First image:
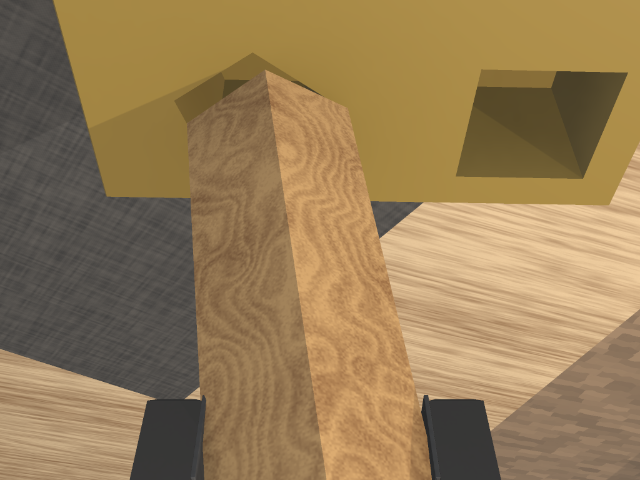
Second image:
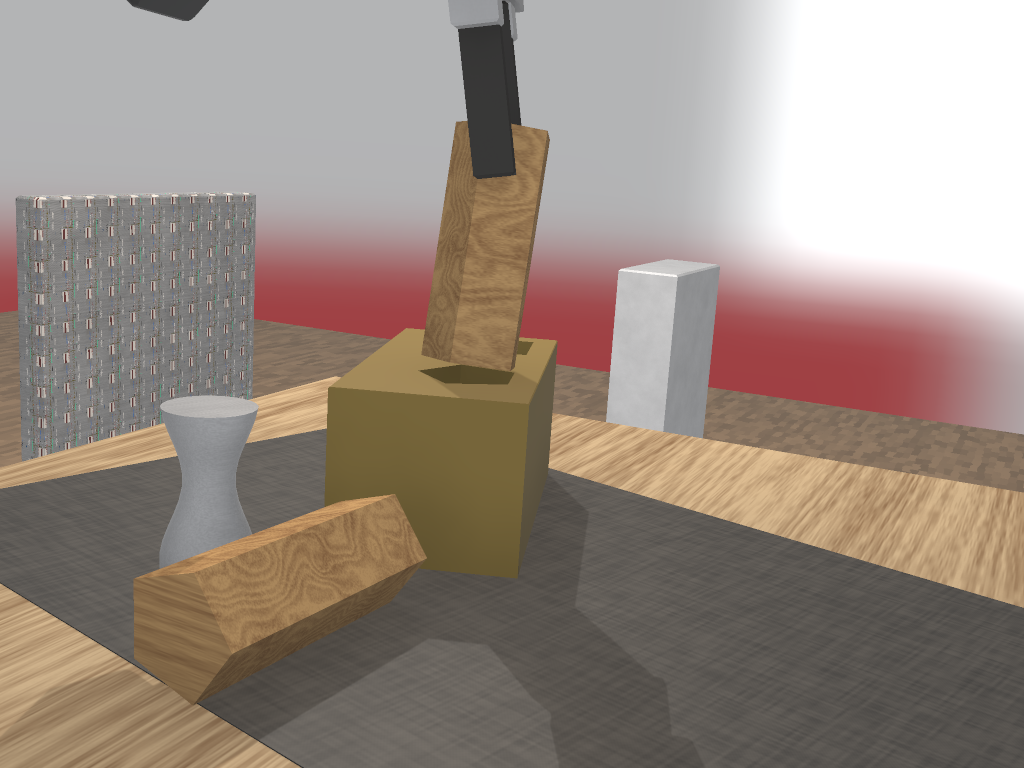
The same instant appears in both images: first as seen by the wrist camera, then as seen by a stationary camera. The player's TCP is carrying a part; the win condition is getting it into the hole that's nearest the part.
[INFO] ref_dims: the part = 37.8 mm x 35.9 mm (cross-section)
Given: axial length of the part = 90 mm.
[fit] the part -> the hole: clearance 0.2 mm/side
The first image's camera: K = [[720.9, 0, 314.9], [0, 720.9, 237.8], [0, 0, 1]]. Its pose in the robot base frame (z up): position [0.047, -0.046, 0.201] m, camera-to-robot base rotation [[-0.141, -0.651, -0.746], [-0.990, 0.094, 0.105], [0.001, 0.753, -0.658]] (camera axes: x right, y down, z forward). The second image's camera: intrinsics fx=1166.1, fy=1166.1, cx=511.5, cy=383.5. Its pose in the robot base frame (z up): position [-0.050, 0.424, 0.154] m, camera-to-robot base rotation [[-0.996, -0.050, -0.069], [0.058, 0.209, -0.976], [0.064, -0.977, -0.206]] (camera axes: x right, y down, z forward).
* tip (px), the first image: (269, 134)
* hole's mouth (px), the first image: (255, 122)
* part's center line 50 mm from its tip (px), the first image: (294, 312)
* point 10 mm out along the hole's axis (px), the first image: (253, 150)
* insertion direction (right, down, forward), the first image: [0.00, -0.75, 0.66]
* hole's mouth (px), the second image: (469, 374)
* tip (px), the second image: (471, 362)
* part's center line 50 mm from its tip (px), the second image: (491, 234)
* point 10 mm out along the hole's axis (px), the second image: (470, 349)
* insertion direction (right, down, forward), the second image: [-0.06, 0.98, 0.21]
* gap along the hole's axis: 4.1 mm
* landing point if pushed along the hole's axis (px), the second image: (470, 373)
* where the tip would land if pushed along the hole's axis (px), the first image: (269, 123)
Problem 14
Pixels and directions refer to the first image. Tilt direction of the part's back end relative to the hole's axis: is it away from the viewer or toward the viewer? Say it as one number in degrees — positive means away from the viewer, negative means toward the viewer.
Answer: 4
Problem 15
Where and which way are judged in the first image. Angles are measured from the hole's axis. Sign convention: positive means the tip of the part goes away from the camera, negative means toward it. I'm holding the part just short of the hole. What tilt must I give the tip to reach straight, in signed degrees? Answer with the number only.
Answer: 4
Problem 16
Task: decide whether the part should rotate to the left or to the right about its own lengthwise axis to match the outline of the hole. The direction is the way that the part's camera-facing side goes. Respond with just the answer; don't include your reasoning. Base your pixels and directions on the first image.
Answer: right
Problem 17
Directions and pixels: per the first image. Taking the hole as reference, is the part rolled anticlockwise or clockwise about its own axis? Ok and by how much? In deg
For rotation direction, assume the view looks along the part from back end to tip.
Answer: anticlockwise, 2°
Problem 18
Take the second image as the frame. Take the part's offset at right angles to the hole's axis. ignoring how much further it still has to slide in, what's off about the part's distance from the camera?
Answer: it's too far
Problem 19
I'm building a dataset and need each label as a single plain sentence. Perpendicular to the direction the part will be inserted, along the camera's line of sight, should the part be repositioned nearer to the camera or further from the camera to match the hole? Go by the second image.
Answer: It should be repositioned nearer to the camera.
